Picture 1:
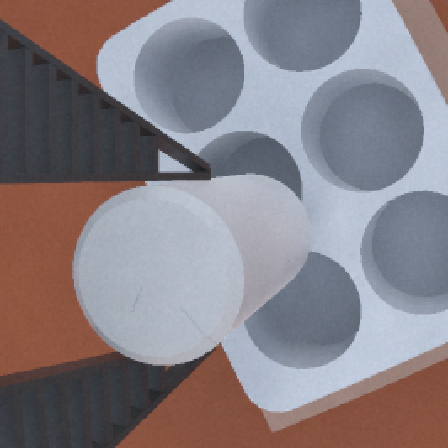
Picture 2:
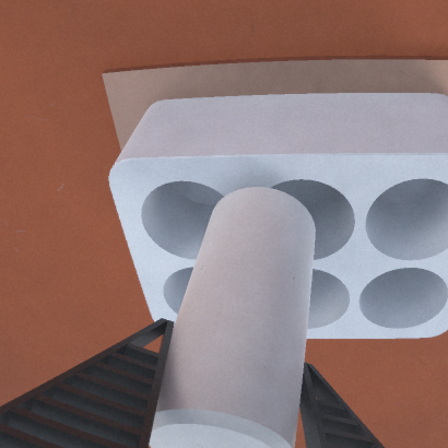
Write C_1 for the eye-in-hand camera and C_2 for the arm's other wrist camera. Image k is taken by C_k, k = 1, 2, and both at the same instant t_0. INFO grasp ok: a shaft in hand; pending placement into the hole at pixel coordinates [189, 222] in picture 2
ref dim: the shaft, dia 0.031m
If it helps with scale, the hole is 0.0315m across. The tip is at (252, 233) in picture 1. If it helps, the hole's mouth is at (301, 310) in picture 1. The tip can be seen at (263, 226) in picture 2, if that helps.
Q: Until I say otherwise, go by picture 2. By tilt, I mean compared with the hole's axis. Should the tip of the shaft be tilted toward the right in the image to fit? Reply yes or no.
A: no

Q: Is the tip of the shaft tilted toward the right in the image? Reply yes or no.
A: yes

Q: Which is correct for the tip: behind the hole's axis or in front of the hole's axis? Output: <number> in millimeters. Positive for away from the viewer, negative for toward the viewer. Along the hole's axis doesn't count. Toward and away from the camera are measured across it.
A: -9

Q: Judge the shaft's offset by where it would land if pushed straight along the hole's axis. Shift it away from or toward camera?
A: Away
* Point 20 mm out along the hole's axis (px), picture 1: (285, 324)
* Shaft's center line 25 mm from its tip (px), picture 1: (226, 245)
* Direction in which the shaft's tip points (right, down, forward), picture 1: [0.23, -0.05, 0.97]
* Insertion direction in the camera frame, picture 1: [0.25, -0.01, 0.97]
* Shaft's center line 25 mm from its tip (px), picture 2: (250, 287)
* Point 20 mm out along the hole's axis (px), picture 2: (175, 267)
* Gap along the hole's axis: 4 mm
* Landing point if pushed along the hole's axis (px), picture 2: (264, 218)
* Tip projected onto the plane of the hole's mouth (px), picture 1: (256, 232)
